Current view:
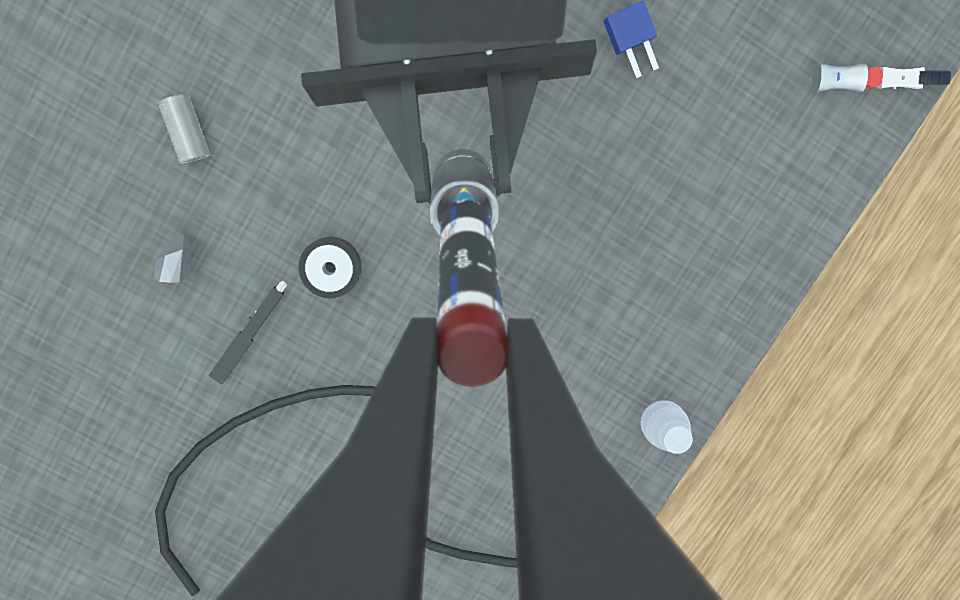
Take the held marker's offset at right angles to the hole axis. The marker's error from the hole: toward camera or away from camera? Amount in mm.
Toward camera, 12.2 mm.

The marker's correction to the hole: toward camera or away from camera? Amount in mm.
Away from camera, 12.2 mm.
